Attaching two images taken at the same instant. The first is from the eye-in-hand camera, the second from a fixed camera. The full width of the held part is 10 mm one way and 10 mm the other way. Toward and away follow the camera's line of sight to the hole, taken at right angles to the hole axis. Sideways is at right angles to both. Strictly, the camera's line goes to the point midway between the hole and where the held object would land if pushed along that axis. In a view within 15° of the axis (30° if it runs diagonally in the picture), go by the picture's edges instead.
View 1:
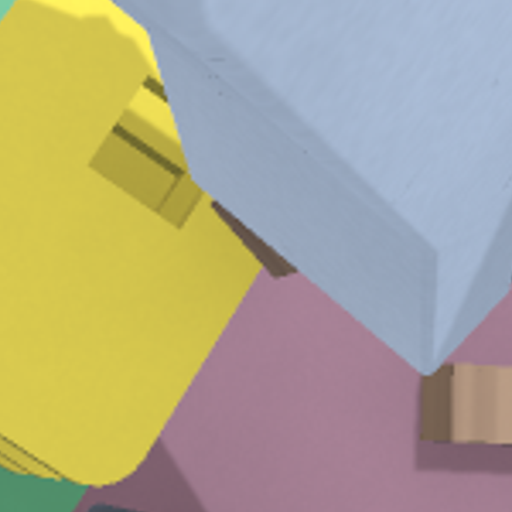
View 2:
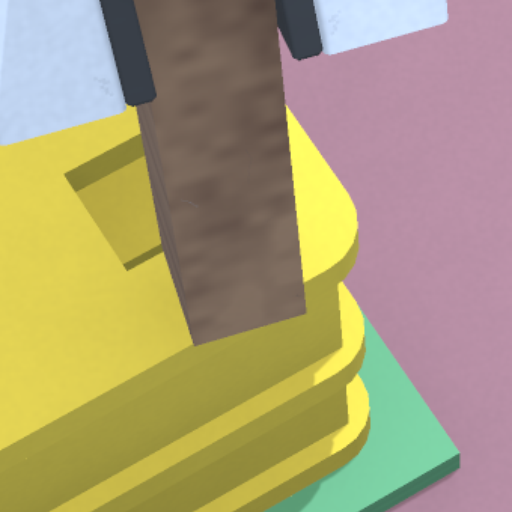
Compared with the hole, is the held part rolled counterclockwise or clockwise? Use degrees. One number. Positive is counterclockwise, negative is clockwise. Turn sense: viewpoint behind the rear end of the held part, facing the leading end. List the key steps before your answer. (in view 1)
Across its leading end, its midline runs from (243, 172) to (308, 245)
Matched to the hole, that would run from (236, 181) to (315, 236)
So it's rolled about 14° clockwise
So: -14
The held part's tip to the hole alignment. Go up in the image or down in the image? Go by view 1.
up
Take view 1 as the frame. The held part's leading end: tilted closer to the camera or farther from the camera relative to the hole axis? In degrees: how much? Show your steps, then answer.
If it were straight, the held part would be seen about 20° from end-on
It's seen about 20° from end-on
Its rear end leans 20 - 20 = 0°
So: 0°
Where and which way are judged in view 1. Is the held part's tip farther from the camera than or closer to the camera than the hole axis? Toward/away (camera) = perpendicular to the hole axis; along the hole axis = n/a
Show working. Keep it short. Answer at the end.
View 1: leading end at (276, 209), hole at (164, 152)
View 2: leading end at (234, 280), hole at (151, 191)
Let g be the gap along the axis, d the offset away from view 1's camera, and s the offset downward in view 1
s ≈ 10.4 mm
In view 1 it looks 6.0 mm out along the axis: 0.3 g + 0.95 d - 0.11 s = 6.0
In view 2 it looks -8.7 mm out along the axis: 0.49 g - 0.11 d - 0.87 s = -8.7
Solving: g = 2.2 mm, d = 6.8 mm
So: farther
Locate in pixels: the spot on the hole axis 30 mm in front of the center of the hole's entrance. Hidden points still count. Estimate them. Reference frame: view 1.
(254, 90)
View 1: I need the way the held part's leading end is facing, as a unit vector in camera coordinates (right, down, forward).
[-0.34, 0.20, 0.92]
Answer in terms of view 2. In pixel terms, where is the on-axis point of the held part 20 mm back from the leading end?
(217, 166)
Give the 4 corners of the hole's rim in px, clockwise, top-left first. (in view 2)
(63, 174), (175, 114), (240, 209), (127, 271)
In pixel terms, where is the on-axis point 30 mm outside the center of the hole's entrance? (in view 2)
(117, 9)
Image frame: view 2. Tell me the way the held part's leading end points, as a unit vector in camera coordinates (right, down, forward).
[-0.03, 0.45, 0.89]
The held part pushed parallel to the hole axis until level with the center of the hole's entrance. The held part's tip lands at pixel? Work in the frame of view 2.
(235, 291)
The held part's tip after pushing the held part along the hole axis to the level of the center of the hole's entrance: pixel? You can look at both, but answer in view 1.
(269, 211)
